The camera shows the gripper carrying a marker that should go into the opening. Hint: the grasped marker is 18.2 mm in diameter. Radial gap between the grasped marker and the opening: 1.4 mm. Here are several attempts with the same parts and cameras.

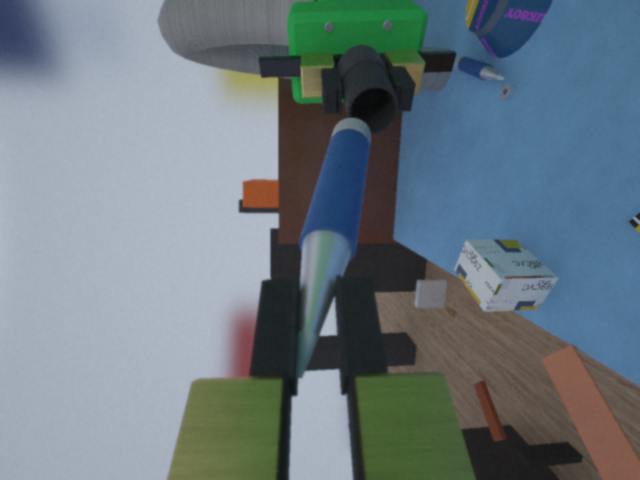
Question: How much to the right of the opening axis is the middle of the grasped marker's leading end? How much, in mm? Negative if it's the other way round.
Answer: -12
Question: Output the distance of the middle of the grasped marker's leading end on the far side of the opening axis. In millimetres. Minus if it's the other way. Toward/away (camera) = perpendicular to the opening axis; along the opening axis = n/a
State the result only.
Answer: 6
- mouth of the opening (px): (373, 111)
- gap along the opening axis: 4 mm

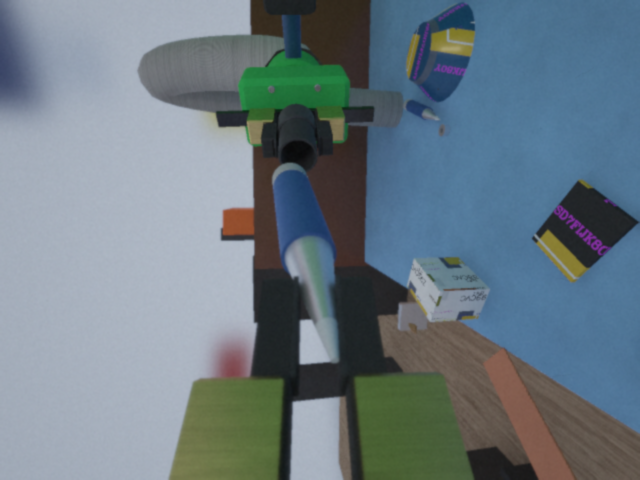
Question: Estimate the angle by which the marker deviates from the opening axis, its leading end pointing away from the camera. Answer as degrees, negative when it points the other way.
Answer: 11
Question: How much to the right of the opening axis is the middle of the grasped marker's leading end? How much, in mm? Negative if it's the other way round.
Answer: -5
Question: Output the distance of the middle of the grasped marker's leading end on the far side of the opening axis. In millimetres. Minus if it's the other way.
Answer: -2
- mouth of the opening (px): (298, 156)
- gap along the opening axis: 29 mm

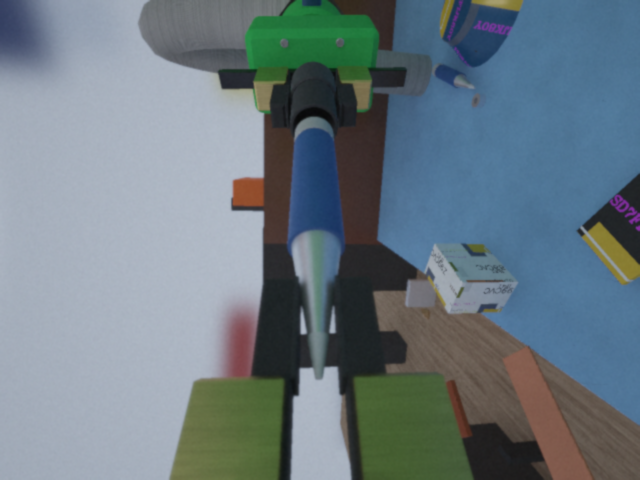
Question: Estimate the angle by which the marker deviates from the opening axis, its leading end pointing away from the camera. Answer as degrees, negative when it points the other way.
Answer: 0
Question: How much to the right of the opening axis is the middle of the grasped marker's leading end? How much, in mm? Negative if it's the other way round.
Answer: 0
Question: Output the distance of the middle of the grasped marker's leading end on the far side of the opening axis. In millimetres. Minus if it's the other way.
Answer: 0
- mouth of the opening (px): (314, 128)
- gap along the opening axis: 6 mm

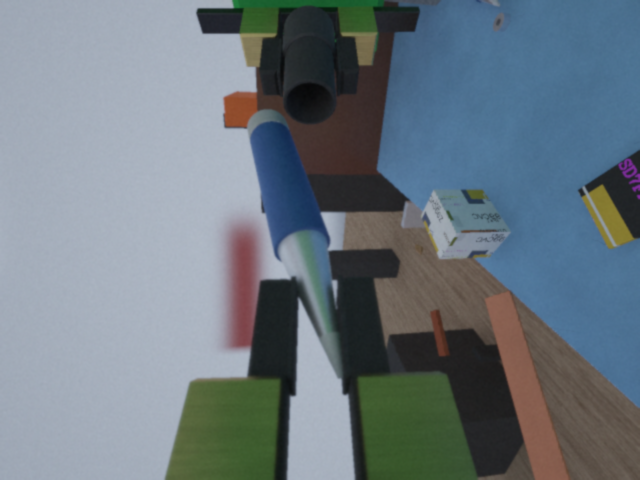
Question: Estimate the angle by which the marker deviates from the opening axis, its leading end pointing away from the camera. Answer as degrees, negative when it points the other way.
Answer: 13
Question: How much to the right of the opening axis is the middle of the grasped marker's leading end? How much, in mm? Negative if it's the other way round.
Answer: -19
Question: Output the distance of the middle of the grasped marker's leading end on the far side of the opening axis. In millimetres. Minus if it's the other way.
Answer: 10
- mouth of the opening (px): (309, 104)
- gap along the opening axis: 5 mm

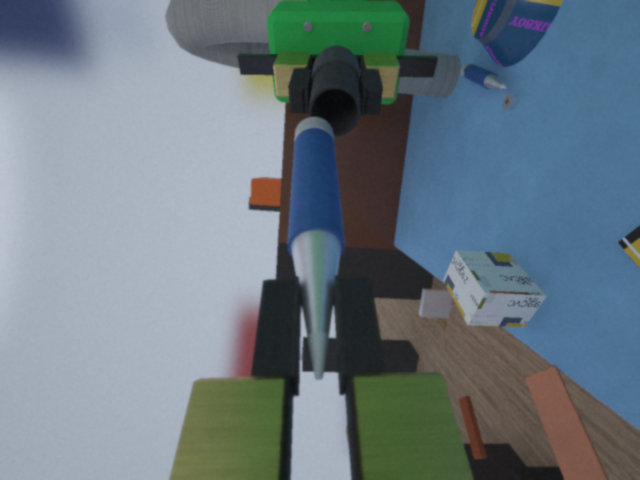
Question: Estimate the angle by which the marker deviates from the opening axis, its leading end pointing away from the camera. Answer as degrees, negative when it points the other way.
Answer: 0
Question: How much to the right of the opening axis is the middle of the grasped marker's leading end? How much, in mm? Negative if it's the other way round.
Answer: -9
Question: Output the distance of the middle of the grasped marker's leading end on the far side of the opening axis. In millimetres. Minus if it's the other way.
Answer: 11
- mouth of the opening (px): (334, 112)
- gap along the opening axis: 1 mm

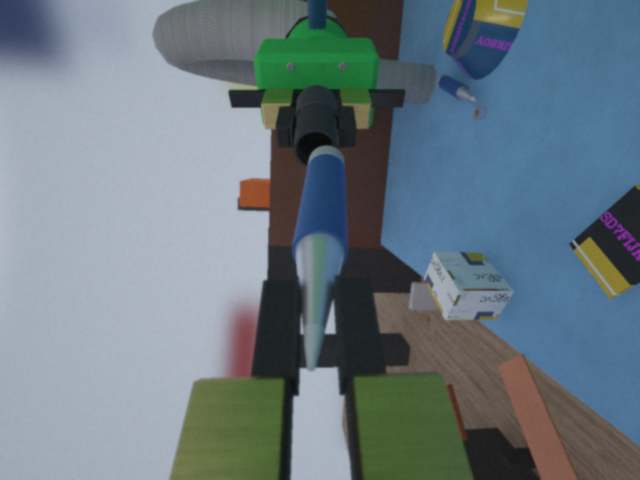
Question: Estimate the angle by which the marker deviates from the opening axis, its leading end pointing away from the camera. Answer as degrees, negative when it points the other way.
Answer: 10
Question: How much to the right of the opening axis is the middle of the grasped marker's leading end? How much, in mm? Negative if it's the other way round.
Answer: 6
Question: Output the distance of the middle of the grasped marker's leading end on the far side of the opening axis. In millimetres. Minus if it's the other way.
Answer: 0
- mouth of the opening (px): (315, 150)
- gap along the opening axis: 11 mm

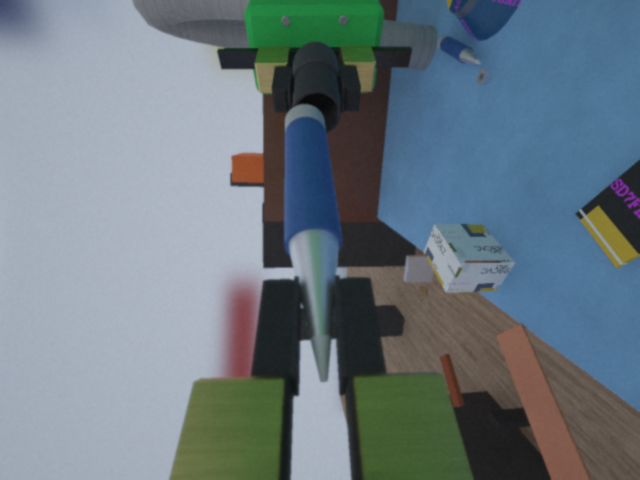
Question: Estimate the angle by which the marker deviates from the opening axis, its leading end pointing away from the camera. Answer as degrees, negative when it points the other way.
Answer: 0
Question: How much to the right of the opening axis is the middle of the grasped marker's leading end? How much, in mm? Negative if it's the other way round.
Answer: -6
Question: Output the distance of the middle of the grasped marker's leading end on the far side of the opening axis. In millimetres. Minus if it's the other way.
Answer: -2
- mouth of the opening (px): (317, 114)
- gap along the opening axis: 10 mm

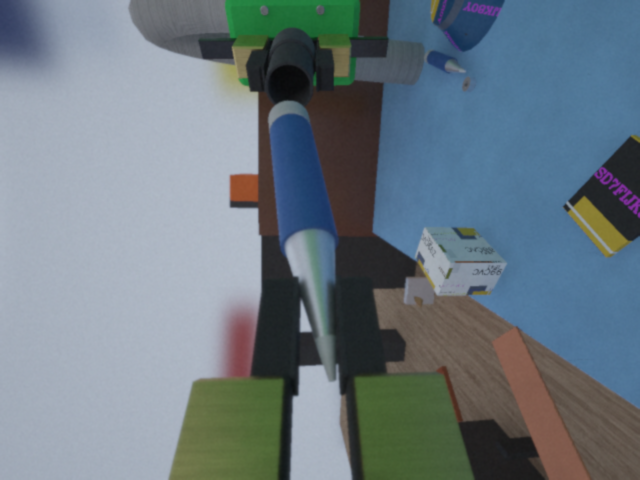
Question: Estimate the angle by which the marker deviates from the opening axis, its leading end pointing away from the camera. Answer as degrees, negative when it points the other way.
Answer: -4
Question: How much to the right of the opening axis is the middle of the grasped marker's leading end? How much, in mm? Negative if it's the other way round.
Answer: 1
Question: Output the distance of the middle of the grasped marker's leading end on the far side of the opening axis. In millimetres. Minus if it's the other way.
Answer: 5
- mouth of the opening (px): (289, 88)
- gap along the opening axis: 21 mm
